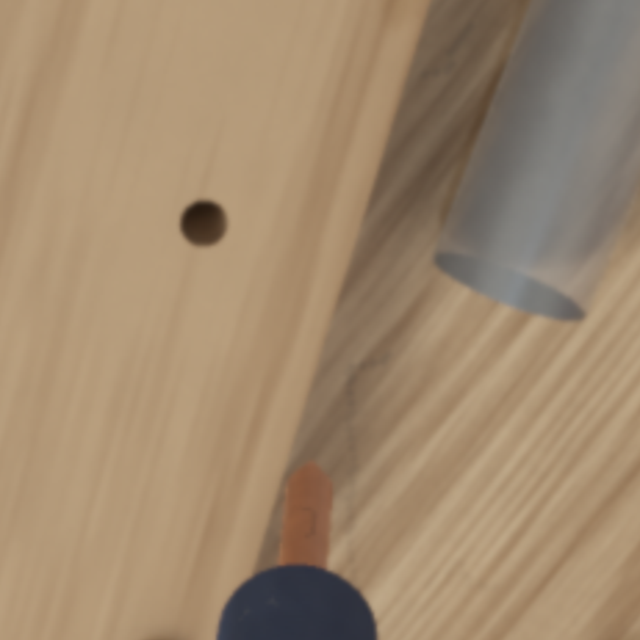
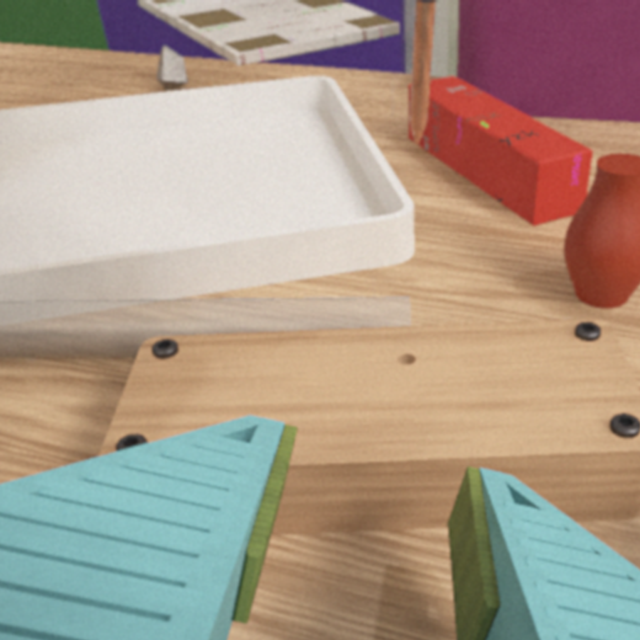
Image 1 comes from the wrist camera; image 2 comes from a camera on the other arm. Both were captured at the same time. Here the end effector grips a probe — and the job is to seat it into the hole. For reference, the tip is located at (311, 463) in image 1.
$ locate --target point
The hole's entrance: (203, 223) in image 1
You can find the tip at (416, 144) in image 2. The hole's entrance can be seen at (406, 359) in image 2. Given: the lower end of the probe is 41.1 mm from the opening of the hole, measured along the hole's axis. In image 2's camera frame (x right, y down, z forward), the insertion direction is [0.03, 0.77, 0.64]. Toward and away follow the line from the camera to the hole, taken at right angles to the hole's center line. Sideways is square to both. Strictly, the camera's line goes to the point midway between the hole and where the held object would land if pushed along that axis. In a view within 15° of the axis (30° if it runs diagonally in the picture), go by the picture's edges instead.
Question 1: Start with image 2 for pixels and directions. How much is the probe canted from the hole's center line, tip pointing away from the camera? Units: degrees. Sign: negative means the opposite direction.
+10

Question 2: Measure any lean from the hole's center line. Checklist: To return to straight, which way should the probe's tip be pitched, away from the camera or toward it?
The tip should be pitched 10° toward the camera.

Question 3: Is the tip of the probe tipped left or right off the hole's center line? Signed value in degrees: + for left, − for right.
+4

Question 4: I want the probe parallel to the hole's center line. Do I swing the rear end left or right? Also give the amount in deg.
4° left

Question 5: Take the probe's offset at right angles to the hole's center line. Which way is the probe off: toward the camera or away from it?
Away from the camera, 3 mm.

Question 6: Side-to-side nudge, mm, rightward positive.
-2 mm

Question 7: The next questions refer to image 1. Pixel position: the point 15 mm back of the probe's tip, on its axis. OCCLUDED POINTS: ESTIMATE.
(303, 562)

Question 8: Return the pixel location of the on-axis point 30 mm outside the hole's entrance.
(258, 357)

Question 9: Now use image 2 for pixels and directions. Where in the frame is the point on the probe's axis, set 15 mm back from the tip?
(422, 51)

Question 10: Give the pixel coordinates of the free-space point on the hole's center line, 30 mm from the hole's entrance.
(404, 216)

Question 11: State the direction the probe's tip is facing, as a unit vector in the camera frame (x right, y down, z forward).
[-0.03, 0.65, 0.76]

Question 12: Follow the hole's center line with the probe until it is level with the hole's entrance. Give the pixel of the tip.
(418, 351)

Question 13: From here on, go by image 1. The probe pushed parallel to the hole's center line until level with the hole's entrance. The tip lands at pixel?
(228, 262)

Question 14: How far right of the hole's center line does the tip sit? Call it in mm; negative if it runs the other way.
+1
